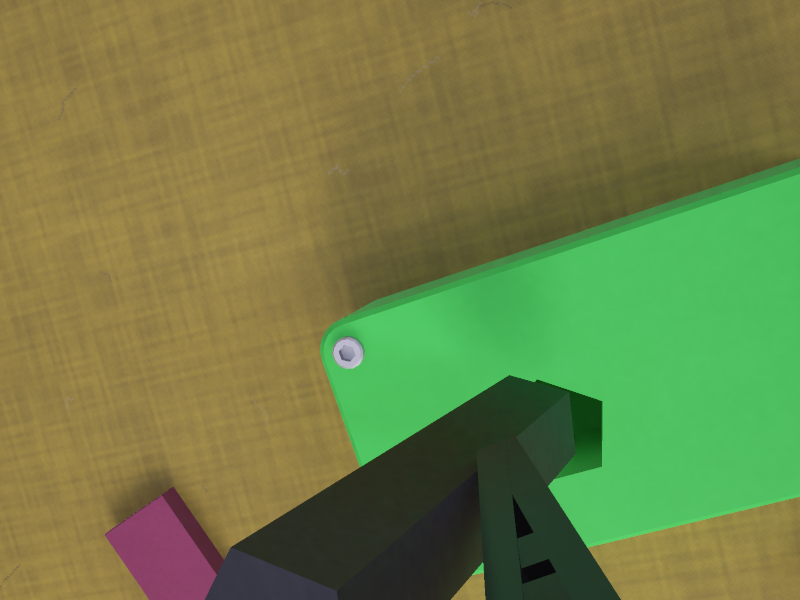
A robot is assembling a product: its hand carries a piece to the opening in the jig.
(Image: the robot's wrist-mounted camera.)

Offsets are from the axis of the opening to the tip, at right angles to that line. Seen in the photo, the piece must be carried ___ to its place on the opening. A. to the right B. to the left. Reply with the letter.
A
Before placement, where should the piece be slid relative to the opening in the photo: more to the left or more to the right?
It should be slid more to the right.
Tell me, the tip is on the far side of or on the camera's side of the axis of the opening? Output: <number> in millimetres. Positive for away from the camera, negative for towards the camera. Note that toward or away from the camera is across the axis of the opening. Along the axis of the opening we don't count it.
-3.8
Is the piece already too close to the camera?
Yes
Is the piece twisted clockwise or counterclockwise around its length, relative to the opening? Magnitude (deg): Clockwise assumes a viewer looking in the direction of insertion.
counterclockwise, 6 degrees
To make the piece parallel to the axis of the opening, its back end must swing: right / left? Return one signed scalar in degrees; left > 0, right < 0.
-12
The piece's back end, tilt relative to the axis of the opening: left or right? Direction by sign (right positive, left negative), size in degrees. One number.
-12
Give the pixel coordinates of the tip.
(530, 423)
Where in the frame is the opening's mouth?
(555, 432)
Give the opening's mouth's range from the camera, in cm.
14.1 cm
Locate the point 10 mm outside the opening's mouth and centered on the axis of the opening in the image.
(551, 451)
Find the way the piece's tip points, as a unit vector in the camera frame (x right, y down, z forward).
[0.41, -0.11, 0.91]
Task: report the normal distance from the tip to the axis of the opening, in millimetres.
5.5 mm
